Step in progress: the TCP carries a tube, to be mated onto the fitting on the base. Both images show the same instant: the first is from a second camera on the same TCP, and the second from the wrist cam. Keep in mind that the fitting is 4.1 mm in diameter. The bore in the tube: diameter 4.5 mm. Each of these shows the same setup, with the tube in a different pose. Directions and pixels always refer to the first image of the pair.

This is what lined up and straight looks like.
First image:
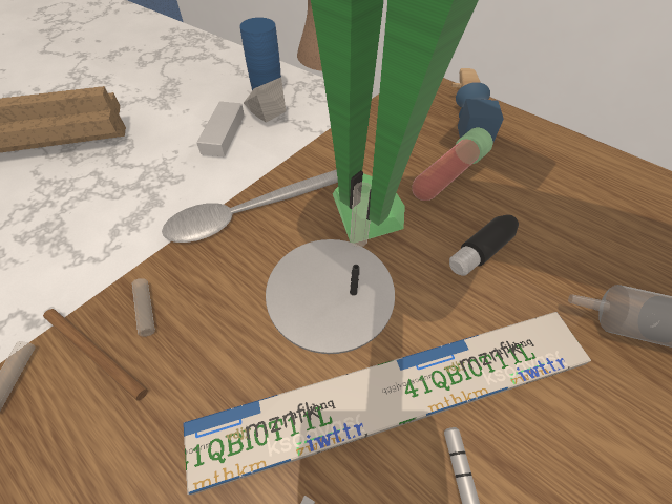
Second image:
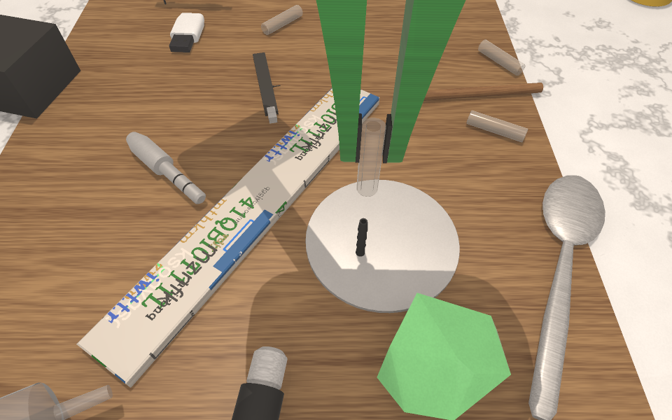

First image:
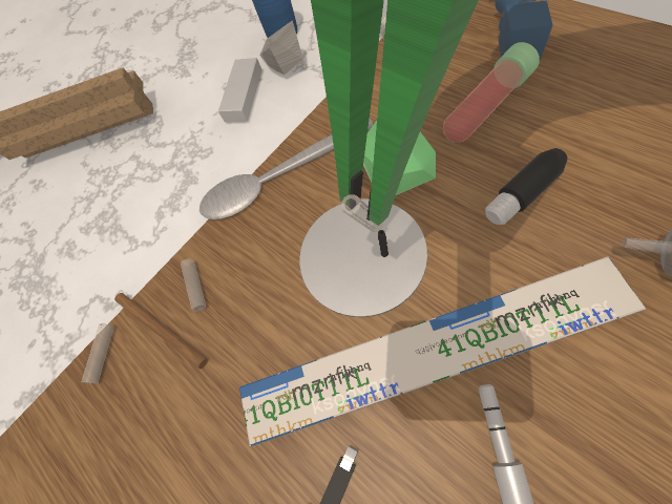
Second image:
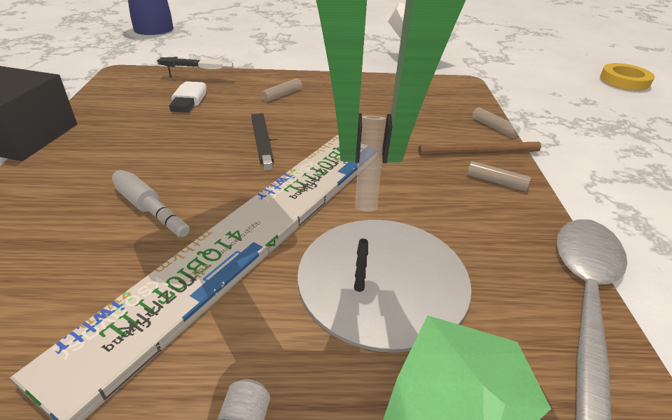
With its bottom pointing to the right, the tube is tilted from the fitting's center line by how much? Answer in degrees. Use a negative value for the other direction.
14

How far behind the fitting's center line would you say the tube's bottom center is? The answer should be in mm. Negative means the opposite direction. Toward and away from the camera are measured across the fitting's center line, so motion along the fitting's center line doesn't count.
-2
